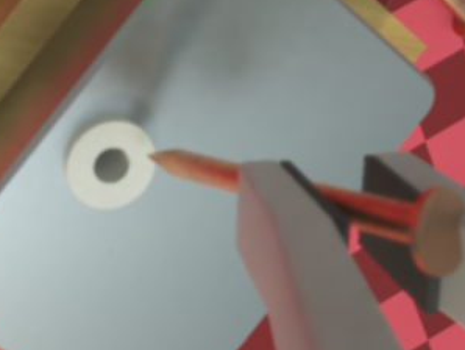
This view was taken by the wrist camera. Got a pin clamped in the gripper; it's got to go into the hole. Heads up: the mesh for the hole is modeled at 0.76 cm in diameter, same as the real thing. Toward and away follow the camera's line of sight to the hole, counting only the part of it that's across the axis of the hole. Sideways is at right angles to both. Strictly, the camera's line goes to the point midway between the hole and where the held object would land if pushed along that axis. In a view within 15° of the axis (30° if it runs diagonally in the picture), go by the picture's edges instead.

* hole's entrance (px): (111, 165)
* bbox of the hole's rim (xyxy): [93, 147, 130, 183]
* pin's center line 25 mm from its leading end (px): (248, 181)
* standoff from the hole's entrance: 3.8 mm
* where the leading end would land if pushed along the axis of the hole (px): (140, 146)

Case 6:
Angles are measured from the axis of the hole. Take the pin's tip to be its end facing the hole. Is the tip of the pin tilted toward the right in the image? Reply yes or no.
no

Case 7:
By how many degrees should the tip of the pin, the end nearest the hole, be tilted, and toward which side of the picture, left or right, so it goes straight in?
22° to the right
